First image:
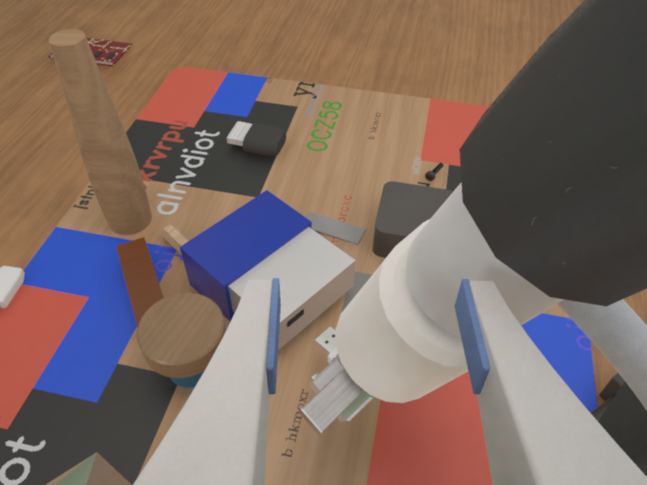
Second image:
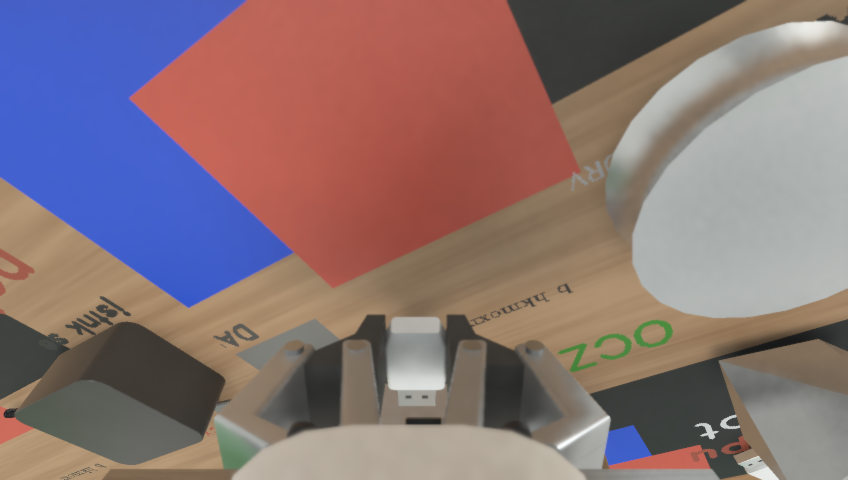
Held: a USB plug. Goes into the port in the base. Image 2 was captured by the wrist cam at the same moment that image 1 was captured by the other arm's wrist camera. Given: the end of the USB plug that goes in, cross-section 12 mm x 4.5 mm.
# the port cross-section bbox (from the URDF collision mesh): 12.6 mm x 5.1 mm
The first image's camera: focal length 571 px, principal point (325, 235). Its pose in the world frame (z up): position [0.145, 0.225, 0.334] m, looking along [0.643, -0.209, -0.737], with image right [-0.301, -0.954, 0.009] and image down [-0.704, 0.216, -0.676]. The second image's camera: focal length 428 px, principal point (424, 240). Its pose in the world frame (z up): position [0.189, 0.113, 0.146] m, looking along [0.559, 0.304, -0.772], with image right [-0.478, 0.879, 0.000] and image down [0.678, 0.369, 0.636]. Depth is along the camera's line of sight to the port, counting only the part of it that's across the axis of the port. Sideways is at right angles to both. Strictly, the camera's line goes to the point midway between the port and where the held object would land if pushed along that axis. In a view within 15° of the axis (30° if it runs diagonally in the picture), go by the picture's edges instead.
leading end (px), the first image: (322, 334)
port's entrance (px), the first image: (295, 318)
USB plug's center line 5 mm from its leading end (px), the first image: (329, 340)
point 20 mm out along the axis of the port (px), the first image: (321, 339)
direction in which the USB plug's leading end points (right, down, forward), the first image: [-0.72, -0.52, 0.46]
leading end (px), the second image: (417, 400)
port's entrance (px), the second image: (423, 425)
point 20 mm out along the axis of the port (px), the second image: (423, 395)
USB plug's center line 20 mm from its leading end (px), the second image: (416, 364)
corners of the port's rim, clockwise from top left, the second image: (406, 418), (441, 418), (441, 432), (406, 432)
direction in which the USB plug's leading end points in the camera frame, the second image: [0.00, 0.77, 0.64]
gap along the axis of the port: 18.8 mm
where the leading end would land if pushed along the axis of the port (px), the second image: (417, 428)
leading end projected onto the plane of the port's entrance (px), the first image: (298, 314)
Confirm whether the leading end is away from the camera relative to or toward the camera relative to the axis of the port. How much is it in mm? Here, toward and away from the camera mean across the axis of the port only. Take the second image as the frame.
toward, 1.0 mm
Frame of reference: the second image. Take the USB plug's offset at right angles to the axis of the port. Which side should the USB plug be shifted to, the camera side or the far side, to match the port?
The far side, 1.0 mm.
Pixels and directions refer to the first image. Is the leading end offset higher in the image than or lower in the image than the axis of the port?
higher
